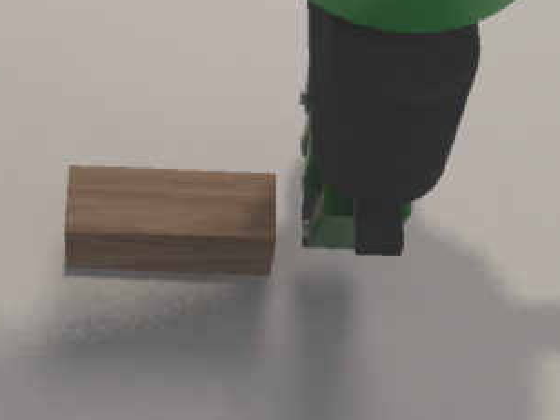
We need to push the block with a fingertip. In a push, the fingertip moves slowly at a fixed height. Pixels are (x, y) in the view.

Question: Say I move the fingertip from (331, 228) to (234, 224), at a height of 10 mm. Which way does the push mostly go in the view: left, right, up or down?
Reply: left

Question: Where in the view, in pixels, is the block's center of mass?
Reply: (170, 220)

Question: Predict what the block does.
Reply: It slides along with almost no turn.
